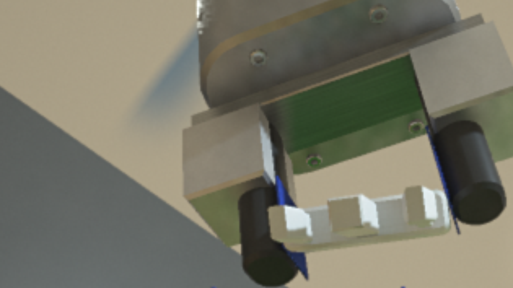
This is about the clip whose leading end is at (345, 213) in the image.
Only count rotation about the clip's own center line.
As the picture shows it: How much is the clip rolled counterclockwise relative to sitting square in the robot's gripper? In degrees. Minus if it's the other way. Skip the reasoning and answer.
-10
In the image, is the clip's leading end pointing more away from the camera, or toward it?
Toward
